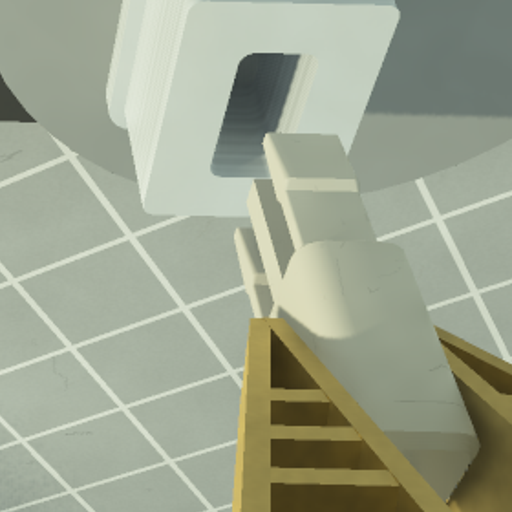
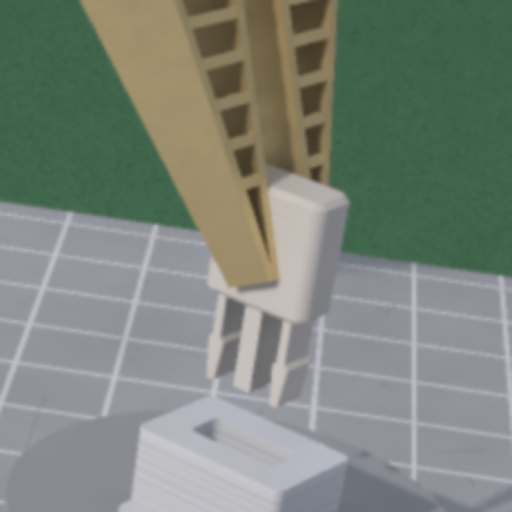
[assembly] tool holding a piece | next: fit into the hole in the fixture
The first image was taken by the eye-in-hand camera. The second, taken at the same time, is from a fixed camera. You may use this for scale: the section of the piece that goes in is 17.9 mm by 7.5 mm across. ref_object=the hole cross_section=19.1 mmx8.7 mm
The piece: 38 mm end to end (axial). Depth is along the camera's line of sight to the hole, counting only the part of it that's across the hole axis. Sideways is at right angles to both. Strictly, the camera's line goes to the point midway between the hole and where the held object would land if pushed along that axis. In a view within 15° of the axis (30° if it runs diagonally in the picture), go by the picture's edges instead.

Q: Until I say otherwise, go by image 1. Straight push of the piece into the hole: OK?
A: Yes. It's lined up and straight, so guide it straight in.

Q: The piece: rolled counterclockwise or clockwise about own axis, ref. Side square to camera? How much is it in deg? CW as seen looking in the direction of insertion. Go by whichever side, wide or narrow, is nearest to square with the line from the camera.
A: 24.5° clockwise
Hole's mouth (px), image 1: (262, 118)
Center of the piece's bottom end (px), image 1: (283, 188)
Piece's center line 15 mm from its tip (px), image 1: (318, 298)
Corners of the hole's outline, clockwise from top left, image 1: (241, 52), (322, 54), (280, 178), (207, 176)
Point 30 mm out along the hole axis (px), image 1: (328, 331)
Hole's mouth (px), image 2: (244, 441)
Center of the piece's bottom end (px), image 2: (253, 386)
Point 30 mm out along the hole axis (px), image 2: (269, 287)
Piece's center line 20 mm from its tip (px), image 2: (270, 282)
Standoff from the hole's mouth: 11.0 mm
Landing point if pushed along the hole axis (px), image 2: (244, 441)
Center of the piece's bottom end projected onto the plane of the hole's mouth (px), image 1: (262, 118)
